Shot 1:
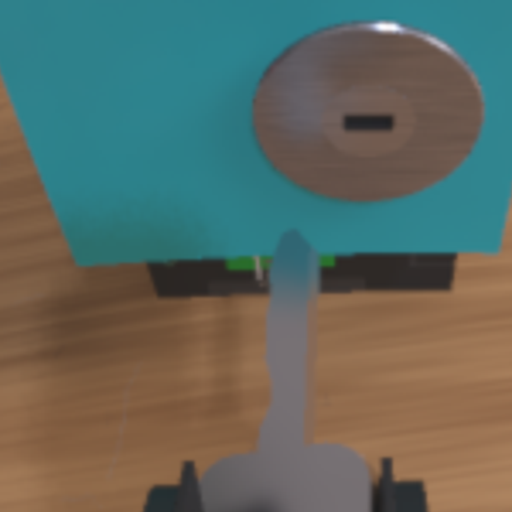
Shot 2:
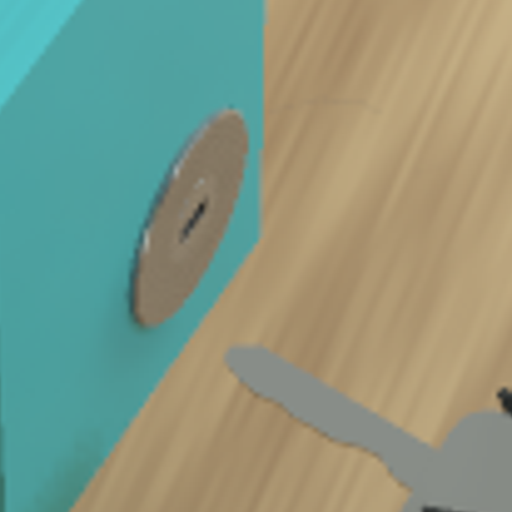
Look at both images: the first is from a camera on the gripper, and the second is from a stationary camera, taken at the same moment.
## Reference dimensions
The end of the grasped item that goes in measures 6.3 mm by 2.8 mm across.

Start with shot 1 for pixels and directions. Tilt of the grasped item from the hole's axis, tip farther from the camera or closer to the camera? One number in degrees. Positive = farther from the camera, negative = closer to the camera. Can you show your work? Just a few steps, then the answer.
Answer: If it were straight, the grasped item would be seen about 47° from end-on
It's seen about 57° from end-on
Its rear end leans 57 - 47 = 10° farther from the camera, so its tip points closer to the camera
So: -10

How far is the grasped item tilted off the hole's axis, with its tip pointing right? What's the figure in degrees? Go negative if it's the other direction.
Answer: 1

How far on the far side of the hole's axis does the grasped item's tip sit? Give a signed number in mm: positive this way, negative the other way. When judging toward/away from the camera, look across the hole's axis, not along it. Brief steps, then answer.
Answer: Shot 1: tip at [294, 235], hole at [368, 122]
Shot 2: tip at [227, 355], hole at [193, 220]
Let g be the gap along the axis, d the offset away from shot 1's camera, and s the offset to the right in shot 1
s ≈ -9.9 mm
In shot 1 it looks 14.5 mm out along the axis: 0.62 g + 0.78 d + 0.06 s = 14.5
In shot 2 it looks 11.0 mm out along the axis: 0.95 g + 0.24 d + 0.18 s = 11.0
Solving: g = 10.7 mm, d = 10.8 mm
So: 10.8

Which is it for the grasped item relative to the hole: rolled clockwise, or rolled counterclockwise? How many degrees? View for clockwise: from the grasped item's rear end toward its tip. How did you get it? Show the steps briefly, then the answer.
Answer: Across its tip, its midline runs from [287, 237] to [300, 233]
Matched to the hole, that would run from [286, 235] to [301, 235]
So it's rolled about 24° counterclockwise
So: counterclockwise, 24°
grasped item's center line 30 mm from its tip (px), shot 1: [285, 451]
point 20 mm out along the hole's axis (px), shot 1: [375, 229]
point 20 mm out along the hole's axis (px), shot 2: [329, 278]
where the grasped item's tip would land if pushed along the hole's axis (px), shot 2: [156, 324]
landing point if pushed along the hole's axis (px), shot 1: [295, 181]

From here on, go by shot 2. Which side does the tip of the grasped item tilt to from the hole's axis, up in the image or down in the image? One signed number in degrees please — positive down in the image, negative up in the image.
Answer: -7

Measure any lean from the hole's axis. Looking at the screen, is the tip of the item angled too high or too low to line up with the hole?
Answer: Too high

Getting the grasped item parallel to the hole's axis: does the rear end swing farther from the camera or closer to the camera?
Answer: closer

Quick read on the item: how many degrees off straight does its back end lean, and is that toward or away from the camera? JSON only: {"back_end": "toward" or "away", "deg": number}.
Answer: {"back_end": "away", "deg": 7}
